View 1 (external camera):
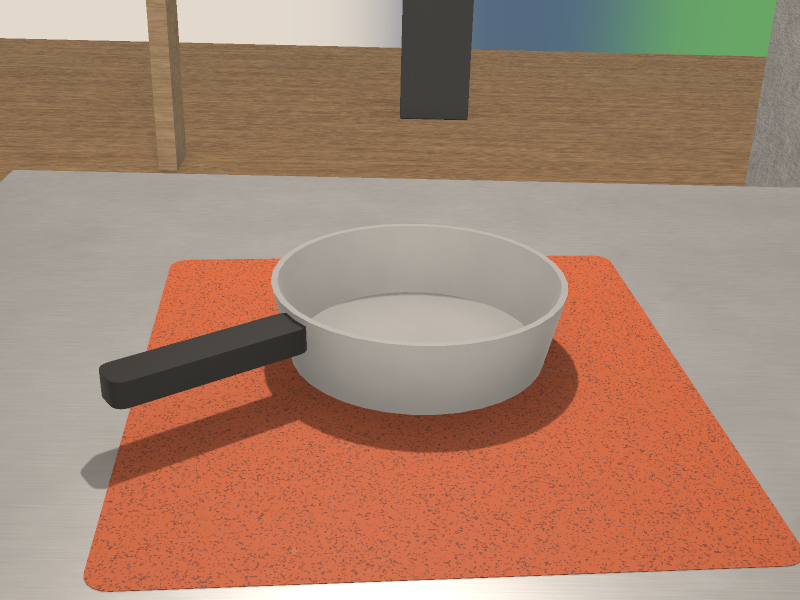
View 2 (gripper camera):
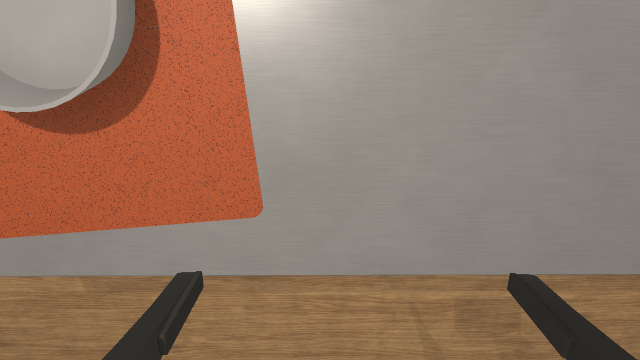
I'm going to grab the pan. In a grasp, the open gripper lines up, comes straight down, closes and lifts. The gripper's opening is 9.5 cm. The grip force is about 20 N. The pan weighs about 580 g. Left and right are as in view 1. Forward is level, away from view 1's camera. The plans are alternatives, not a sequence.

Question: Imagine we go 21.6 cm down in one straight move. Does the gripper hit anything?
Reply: Yes.

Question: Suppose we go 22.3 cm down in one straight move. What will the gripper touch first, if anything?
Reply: The table
